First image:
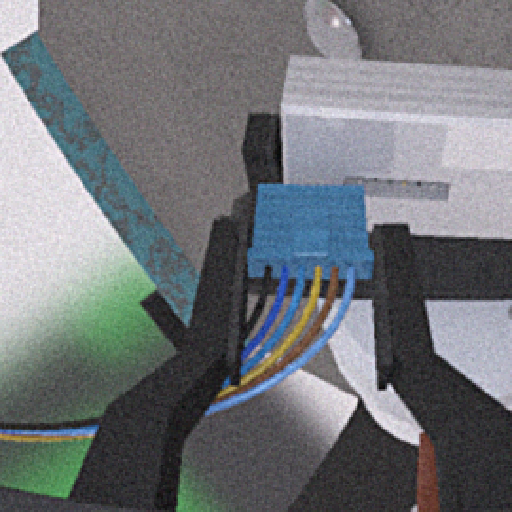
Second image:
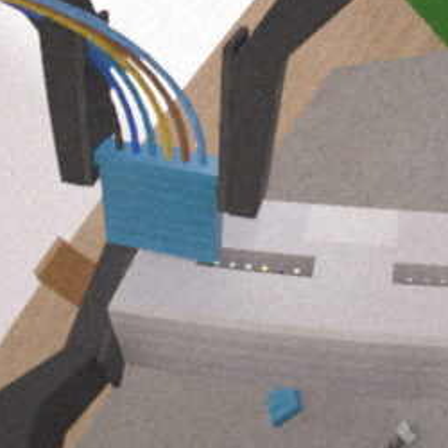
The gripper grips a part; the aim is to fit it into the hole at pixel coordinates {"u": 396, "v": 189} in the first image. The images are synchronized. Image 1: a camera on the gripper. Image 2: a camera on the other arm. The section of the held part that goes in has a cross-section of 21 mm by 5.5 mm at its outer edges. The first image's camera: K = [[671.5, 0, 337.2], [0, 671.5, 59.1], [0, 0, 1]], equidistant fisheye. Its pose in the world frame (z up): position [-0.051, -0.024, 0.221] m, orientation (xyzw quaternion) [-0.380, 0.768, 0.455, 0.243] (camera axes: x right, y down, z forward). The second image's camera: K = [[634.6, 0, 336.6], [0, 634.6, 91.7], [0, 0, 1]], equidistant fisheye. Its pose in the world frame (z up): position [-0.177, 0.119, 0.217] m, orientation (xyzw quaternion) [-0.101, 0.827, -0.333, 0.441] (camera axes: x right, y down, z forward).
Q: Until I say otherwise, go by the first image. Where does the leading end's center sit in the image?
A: [311, 193]
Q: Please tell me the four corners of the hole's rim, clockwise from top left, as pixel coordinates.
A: [344, 176], [451, 182], [447, 201], [343, 195]
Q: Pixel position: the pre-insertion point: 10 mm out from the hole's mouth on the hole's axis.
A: [396, 228]
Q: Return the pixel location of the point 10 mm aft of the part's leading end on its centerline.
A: [310, 230]
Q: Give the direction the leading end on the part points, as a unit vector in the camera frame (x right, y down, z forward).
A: [-0.02, -0.58, 0.81]
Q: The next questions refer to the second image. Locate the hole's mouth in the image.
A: [255, 261]
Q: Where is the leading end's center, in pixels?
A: [164, 245]
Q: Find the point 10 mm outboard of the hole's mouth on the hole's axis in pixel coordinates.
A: [252, 217]
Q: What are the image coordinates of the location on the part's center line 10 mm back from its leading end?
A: [162, 200]
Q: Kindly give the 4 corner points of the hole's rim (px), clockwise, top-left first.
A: [203, 244], [316, 256], [312, 277], [195, 265]
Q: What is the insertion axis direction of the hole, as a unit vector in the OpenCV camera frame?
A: [-0.02, 0.90, 0.44]
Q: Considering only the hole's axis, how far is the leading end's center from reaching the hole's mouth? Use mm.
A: 1.9 mm
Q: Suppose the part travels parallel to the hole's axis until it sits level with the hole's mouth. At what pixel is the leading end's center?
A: [165, 253]
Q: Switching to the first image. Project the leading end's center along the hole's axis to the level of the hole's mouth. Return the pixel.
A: [312, 185]
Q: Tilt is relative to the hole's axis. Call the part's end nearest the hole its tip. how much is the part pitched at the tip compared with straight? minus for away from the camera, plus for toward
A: -3°
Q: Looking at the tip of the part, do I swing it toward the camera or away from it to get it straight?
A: Toward
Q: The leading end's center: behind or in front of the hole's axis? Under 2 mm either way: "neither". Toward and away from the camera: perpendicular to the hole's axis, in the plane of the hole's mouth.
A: neither
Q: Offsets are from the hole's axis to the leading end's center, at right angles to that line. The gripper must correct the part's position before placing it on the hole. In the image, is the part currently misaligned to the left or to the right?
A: To the left
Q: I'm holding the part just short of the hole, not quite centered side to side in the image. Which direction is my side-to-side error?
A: Leftward.
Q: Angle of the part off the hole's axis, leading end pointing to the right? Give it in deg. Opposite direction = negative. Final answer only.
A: -5
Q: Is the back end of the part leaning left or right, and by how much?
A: Right, 5°
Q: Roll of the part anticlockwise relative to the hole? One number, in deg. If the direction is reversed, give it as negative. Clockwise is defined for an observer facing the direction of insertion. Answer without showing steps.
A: 0
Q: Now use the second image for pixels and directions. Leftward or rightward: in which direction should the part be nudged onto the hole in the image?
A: Rightward
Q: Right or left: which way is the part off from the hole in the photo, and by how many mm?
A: Left, 16.4 mm
